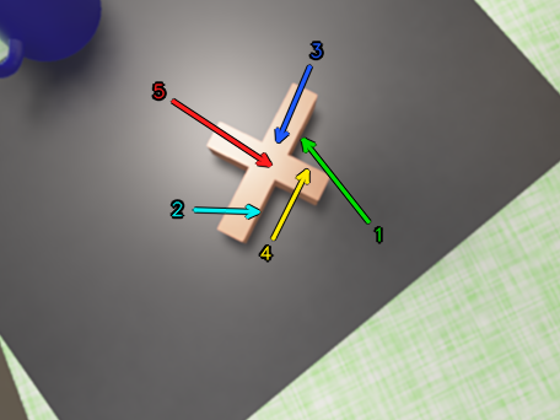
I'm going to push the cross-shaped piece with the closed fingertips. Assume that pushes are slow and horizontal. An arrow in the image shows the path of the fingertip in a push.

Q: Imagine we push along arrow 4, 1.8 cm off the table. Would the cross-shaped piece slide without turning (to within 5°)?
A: No.
